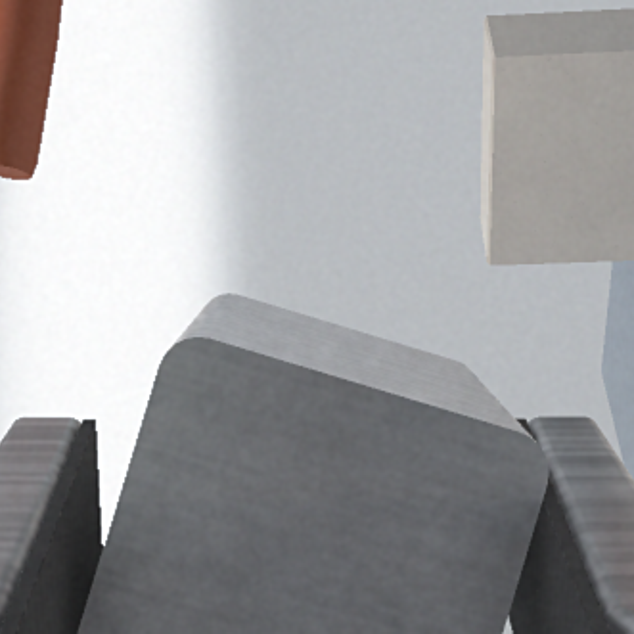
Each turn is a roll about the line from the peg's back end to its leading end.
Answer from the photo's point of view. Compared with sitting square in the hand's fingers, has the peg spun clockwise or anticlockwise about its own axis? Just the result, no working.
clockwise
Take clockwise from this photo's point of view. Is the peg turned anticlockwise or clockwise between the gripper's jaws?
clockwise
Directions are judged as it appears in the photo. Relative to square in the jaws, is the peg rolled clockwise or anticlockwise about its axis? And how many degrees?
clockwise, 17 degrees
